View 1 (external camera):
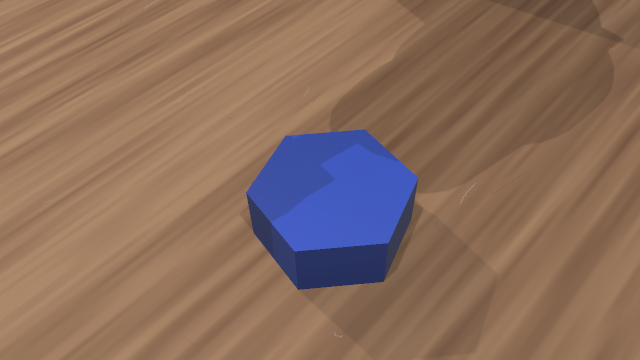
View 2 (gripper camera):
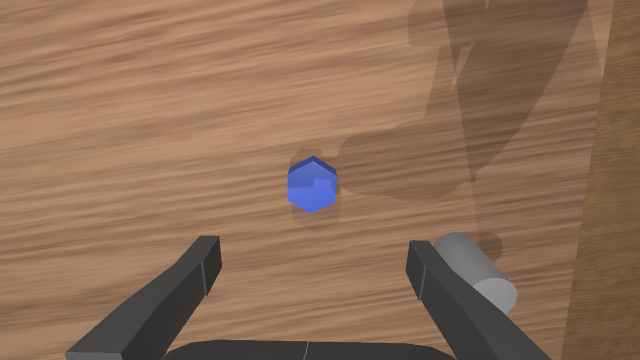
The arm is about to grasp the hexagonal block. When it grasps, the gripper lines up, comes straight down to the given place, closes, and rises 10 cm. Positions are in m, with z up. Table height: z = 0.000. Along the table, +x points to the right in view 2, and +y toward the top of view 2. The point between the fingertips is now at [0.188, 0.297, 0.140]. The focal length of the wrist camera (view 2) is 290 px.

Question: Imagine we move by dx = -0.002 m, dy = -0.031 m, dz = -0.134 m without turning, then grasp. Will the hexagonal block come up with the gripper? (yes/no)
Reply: no
